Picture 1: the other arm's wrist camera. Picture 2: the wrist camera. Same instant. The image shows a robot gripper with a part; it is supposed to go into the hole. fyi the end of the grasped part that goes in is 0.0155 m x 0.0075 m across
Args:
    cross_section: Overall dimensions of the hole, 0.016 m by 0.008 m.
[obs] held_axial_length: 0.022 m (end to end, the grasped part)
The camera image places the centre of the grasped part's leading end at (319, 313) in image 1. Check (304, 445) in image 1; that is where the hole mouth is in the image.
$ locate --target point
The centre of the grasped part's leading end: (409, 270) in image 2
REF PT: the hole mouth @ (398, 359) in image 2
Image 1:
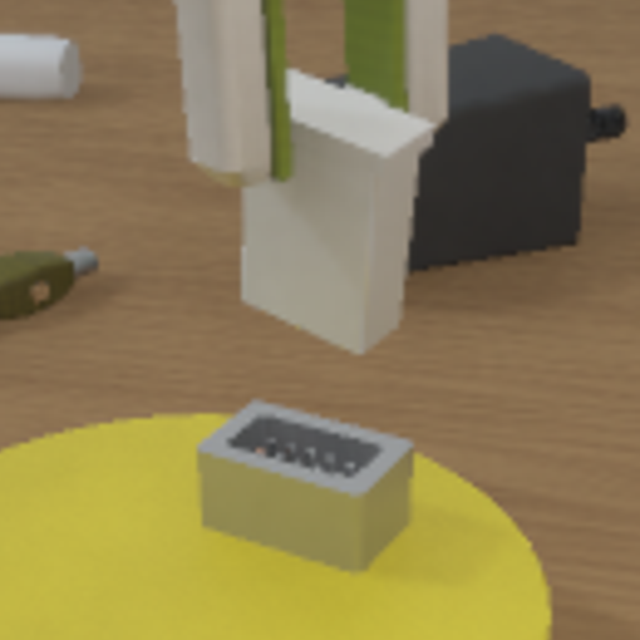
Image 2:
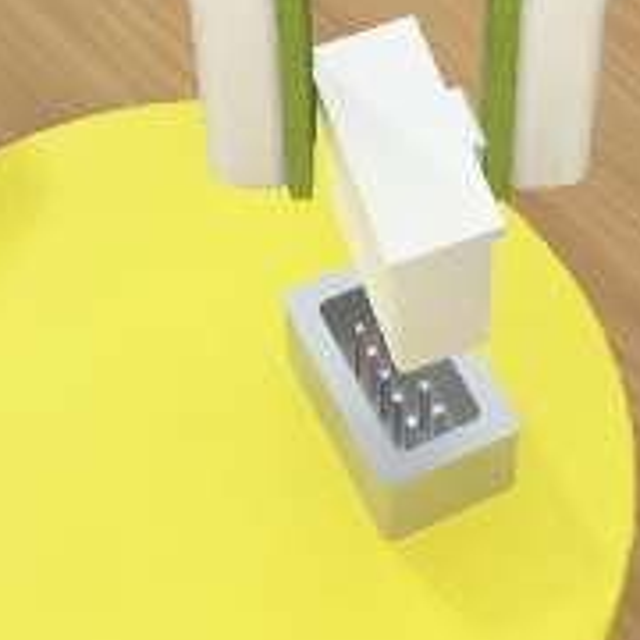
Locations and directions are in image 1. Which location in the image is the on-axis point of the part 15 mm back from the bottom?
(329, 182)
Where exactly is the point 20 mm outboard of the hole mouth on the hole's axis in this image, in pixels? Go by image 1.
(300, 274)
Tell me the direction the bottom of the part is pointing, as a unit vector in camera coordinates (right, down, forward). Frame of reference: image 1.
[-0.03, 0.72, 0.69]
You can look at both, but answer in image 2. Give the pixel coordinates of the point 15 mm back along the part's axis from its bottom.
(404, 184)
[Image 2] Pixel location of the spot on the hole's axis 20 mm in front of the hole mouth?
(395, 223)
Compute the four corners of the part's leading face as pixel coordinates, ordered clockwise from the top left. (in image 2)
(330, 200), (420, 170), (492, 343), (398, 376)
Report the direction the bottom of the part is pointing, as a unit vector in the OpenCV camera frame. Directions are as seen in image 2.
[0.03, 0.49, 0.87]
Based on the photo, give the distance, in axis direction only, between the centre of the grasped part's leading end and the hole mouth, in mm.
16 mm
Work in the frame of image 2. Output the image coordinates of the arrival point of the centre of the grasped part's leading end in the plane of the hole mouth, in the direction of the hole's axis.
(410, 376)
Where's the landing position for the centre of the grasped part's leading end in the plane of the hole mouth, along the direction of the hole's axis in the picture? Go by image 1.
(321, 449)
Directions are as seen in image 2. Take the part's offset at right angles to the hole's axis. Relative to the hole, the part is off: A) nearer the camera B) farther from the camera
A
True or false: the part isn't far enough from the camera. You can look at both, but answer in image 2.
True
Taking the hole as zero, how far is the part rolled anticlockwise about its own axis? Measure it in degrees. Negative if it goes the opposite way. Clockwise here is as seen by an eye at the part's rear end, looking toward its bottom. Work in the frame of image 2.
-6
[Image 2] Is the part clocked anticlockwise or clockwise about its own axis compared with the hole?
Clockwise
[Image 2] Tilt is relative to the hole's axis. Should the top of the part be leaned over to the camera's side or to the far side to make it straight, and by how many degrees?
To the far side, 10 degrees.
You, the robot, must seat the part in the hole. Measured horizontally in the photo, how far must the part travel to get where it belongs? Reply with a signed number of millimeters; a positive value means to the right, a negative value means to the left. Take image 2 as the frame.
-1 mm
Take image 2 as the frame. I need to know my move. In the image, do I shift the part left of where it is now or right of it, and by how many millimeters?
Left of it, 1 mm
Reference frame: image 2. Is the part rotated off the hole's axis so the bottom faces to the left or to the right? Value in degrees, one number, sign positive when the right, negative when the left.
1
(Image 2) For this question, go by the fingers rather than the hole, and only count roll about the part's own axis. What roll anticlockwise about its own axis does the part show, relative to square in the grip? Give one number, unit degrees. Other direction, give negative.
20
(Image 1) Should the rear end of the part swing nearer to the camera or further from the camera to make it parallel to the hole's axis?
Further
